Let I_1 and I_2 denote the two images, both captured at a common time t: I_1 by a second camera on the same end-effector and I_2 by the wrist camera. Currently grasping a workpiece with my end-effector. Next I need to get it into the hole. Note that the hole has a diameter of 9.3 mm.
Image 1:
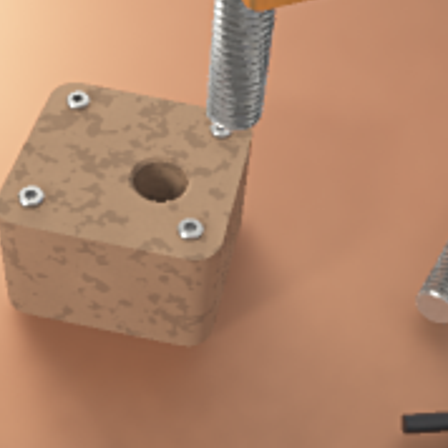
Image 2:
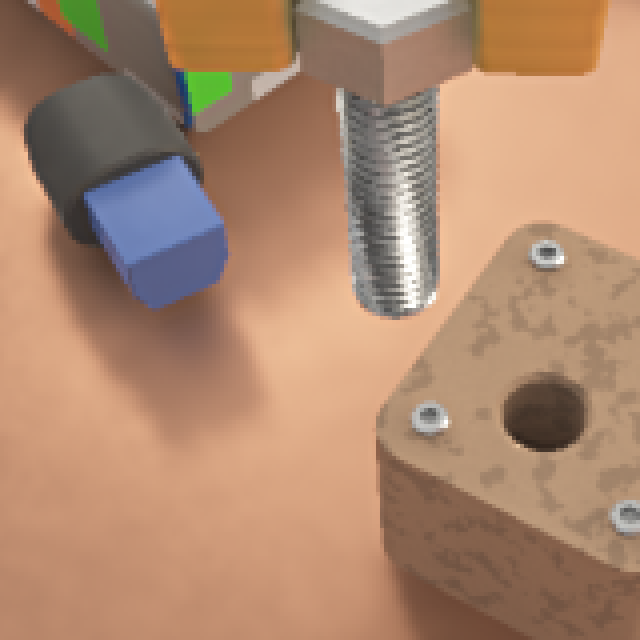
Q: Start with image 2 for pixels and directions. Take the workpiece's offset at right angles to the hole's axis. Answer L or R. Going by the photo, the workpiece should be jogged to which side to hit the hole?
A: R
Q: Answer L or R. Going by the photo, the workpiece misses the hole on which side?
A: L
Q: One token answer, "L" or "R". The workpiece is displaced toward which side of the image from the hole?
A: L
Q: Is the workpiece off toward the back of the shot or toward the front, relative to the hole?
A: Toward the front
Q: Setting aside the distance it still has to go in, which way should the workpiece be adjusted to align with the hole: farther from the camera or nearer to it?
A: Farther
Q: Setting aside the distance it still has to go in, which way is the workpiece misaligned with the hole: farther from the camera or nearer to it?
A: Nearer
